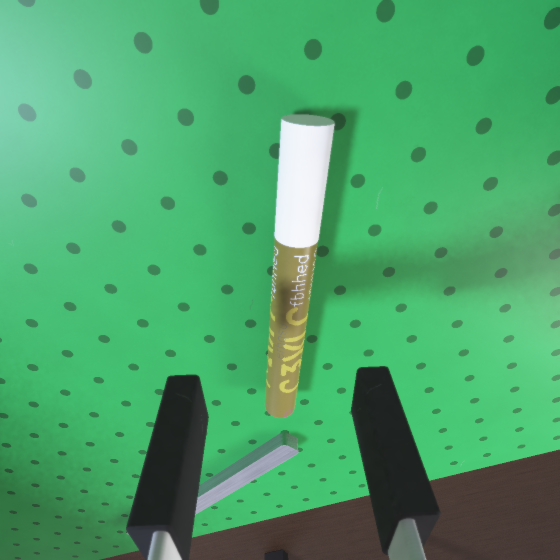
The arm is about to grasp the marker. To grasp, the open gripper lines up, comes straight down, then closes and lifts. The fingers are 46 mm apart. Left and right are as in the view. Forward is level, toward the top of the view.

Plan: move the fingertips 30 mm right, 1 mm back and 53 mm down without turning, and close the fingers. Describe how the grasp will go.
A finger hits the marker on the way in.

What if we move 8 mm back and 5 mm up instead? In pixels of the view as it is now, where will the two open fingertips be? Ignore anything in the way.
(205, 427) and (353, 420)
